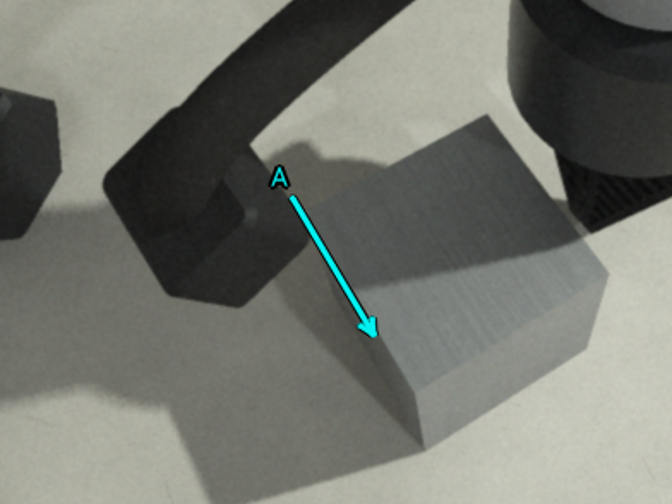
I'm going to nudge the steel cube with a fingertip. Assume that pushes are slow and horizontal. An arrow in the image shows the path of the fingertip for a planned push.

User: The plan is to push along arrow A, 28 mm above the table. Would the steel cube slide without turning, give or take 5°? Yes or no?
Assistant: No
